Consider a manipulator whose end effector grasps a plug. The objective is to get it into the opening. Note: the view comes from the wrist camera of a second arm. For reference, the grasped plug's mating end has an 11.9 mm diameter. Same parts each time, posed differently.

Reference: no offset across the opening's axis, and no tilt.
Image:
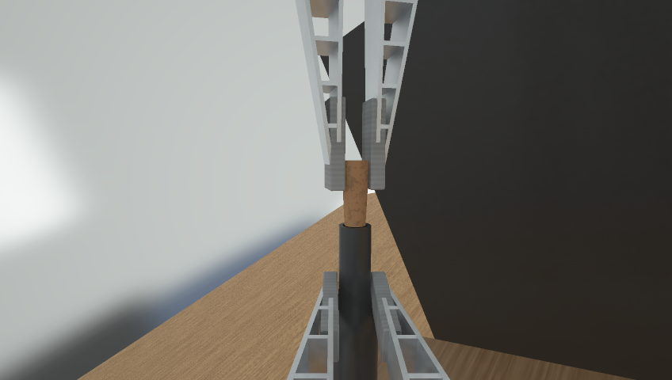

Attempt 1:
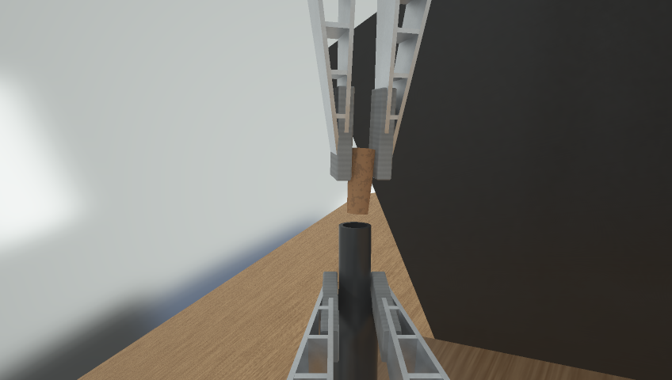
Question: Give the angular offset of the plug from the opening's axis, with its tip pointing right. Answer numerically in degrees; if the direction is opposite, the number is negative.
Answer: -4
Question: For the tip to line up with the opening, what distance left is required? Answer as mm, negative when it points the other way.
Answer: 1.1
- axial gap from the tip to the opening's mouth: 5.8 mm

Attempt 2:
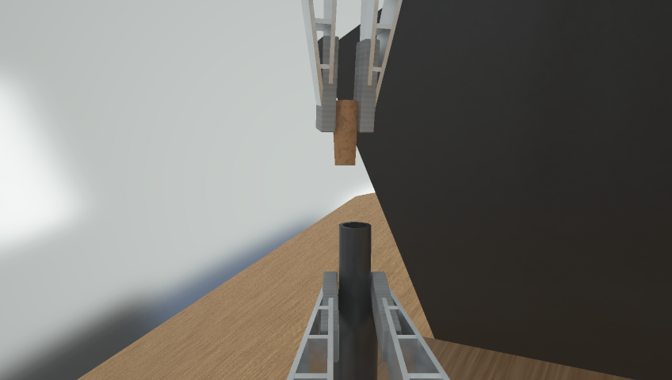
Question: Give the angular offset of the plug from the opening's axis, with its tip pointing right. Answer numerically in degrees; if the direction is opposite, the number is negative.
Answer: 0
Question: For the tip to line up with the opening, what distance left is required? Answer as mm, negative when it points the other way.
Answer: -5.1
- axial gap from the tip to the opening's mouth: 29.1 mm

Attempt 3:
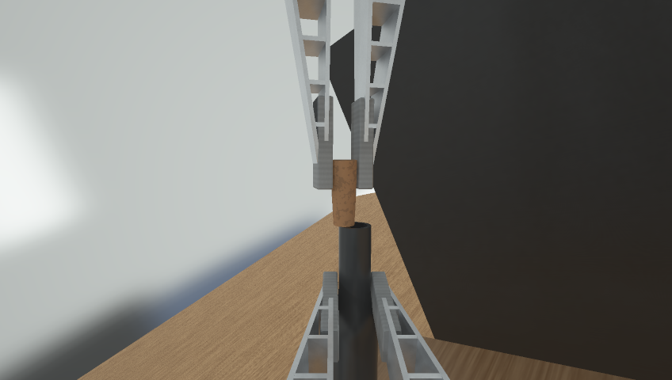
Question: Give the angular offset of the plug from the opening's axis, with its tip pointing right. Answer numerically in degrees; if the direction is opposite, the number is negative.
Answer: 0
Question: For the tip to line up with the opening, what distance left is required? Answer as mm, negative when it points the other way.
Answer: -5.4
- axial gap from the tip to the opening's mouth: 0.3 mm

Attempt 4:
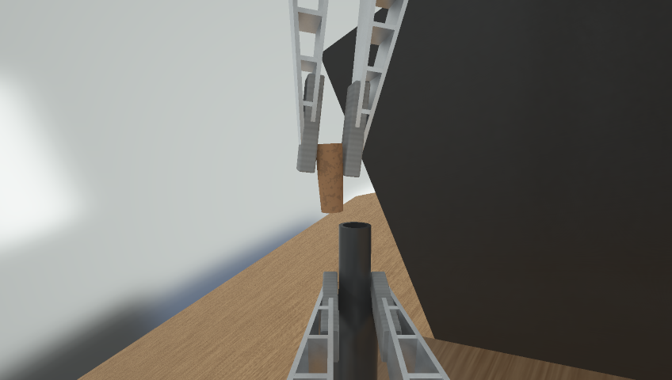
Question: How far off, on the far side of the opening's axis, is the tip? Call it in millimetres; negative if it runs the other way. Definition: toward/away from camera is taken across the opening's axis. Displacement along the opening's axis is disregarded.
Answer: -5.8
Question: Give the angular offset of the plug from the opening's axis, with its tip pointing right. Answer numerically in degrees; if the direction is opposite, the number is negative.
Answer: 3
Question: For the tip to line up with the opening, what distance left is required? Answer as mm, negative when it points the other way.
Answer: -11.0
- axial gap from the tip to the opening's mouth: 7.9 mm

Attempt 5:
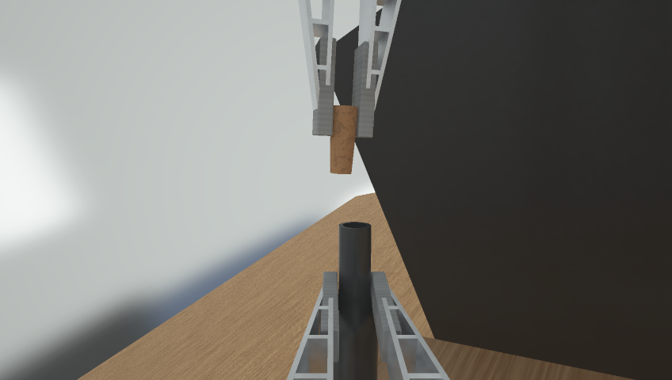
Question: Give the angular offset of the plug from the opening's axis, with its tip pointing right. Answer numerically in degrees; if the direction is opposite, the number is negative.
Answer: -3
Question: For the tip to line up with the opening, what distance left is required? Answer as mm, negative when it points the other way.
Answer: -7.0
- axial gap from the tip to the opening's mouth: 25.5 mm

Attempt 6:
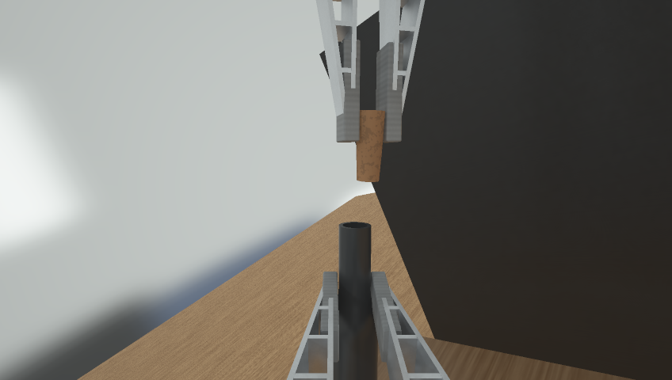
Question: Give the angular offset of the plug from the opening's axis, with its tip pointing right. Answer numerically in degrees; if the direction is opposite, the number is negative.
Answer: -2
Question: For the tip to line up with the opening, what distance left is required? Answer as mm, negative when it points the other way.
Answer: 5.9
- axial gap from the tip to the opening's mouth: 22.6 mm

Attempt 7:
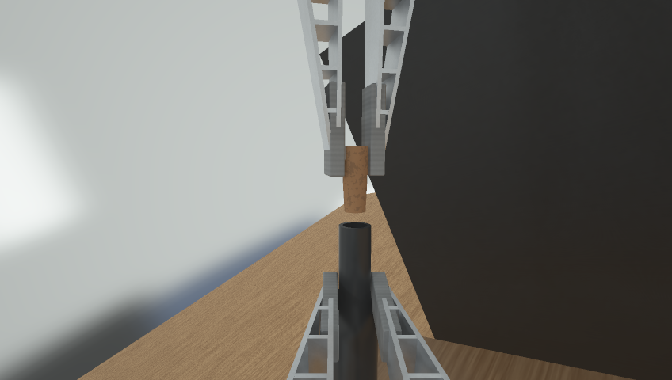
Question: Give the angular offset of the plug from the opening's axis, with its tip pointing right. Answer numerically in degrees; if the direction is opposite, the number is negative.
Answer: 0
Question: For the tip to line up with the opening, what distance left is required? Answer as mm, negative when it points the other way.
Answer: -0.1
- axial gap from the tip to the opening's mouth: 6.9 mm
